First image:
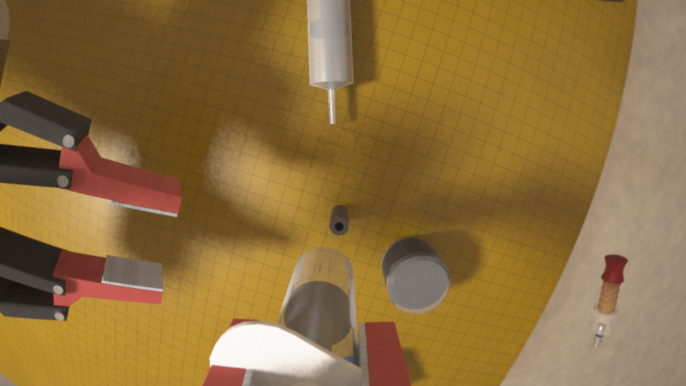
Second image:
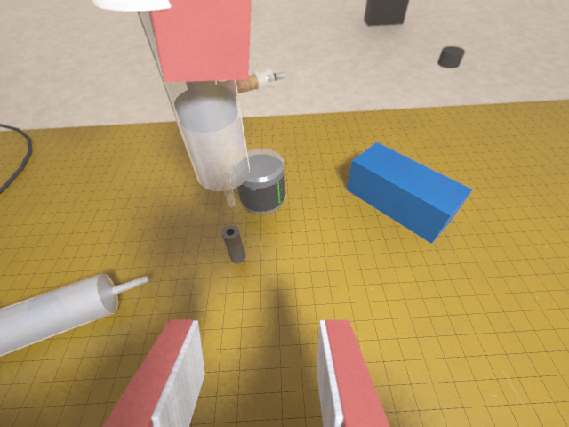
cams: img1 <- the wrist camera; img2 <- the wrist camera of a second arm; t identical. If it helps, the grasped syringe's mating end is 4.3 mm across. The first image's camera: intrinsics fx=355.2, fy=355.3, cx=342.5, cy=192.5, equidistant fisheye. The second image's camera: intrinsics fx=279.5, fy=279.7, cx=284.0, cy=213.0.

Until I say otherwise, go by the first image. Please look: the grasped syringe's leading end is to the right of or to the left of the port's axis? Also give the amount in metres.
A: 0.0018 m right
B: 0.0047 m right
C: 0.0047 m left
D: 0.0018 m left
C
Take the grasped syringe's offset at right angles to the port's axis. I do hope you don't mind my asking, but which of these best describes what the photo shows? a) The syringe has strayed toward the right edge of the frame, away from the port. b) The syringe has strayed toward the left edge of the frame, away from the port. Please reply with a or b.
b
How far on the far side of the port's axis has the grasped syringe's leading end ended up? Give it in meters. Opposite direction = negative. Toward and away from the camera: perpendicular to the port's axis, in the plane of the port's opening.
0.0050
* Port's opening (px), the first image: x=339, y=226
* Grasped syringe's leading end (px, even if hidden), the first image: x=326, y=254
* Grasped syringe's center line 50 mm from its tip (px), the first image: x=318, y=313
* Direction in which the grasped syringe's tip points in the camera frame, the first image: [0.01, -0.20, 0.98]
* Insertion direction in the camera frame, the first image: [0.00, -0.19, 0.98]
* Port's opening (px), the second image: x=230, y=231
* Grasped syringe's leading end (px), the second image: x=231, y=204
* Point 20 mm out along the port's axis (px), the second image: x=223, y=209
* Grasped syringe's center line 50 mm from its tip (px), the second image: x=207, y=110
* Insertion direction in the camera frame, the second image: [0.03, 0.64, 0.77]
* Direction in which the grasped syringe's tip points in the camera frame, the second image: [0.02, 0.63, 0.77]
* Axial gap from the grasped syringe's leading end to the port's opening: 0.0269 m
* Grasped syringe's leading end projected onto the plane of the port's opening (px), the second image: x=240, y=236
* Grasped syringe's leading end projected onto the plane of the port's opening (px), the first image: x=329, y=235
